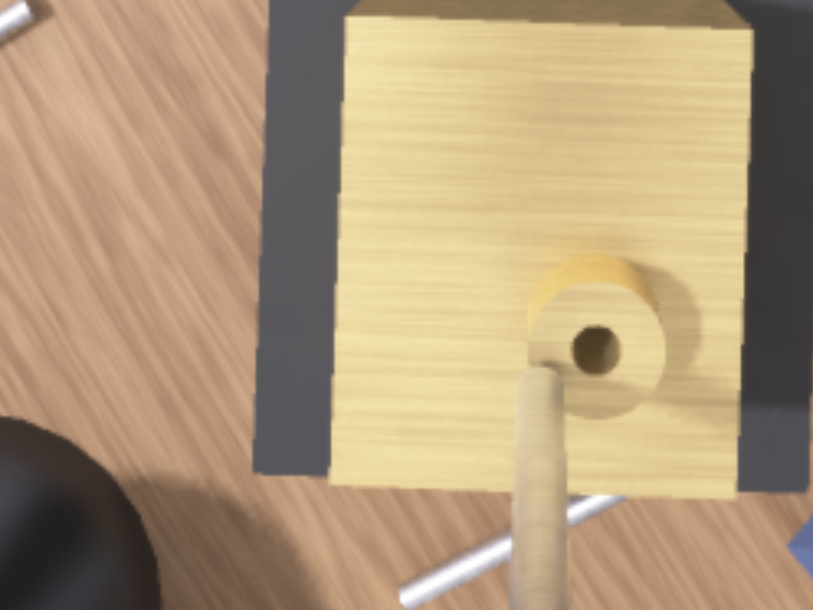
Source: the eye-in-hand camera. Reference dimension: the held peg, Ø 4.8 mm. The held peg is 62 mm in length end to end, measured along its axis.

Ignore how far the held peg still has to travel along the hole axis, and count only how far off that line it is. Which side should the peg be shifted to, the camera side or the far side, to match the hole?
The camera side, 2.7 mm.

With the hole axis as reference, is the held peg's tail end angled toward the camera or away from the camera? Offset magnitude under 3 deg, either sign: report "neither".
Away

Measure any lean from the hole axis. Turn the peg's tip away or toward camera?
away

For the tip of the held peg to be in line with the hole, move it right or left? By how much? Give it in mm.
Right, 5.8 mm

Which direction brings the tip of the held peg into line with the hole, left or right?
Right

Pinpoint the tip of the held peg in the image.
[540, 389]

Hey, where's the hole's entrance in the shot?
[596, 350]

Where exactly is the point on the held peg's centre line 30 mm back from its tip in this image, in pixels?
[540, 594]

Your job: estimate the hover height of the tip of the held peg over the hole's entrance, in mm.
2.0 mm

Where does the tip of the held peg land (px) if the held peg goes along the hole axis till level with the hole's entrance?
[540, 380]
